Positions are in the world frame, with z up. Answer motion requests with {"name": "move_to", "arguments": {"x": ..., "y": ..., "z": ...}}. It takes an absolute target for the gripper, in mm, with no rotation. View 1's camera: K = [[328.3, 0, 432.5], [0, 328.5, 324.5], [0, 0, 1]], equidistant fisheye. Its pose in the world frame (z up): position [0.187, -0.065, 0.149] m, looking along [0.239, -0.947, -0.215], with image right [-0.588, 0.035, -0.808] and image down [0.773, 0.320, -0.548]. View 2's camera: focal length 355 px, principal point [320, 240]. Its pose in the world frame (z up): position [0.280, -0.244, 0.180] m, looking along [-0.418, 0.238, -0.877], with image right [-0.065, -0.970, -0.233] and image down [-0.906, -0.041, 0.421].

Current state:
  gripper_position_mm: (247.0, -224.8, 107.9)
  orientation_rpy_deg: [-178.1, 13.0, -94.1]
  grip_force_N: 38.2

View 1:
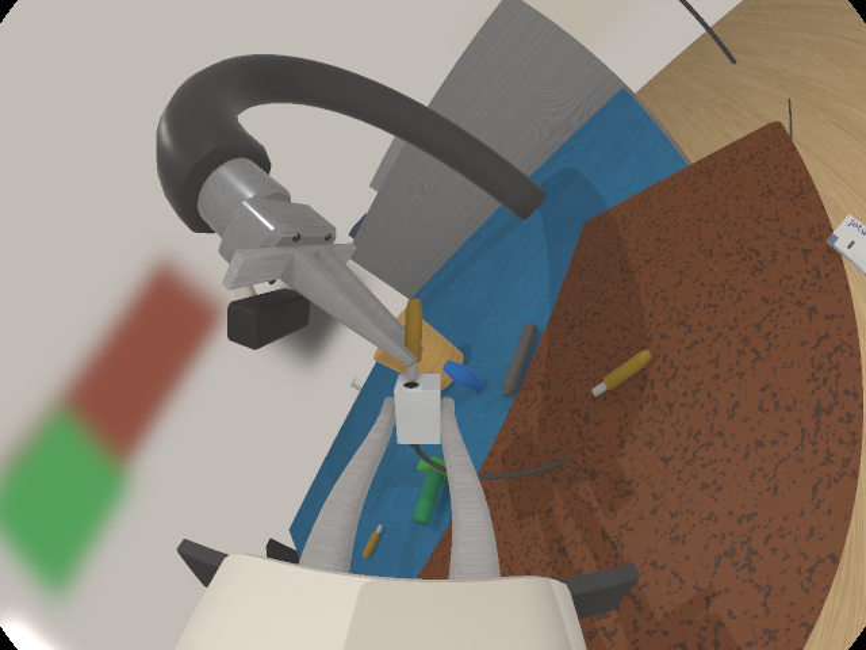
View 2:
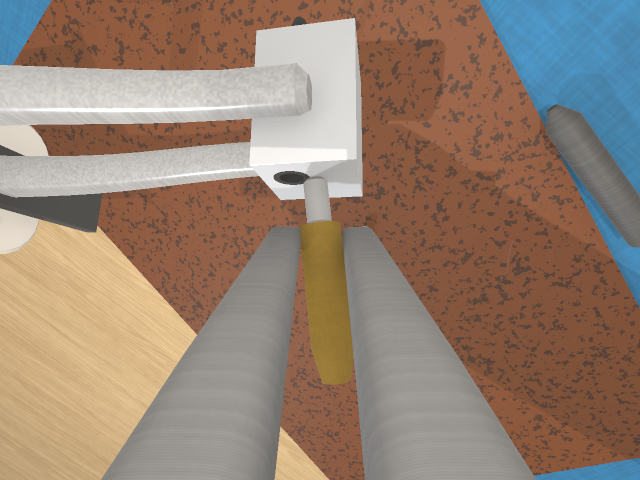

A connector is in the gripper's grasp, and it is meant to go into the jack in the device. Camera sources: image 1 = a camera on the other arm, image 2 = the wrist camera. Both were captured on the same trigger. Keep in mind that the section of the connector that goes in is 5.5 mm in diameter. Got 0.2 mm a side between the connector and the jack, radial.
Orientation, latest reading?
[-178.1, 13.0, -94.1]
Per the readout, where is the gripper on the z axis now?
107.9 mm
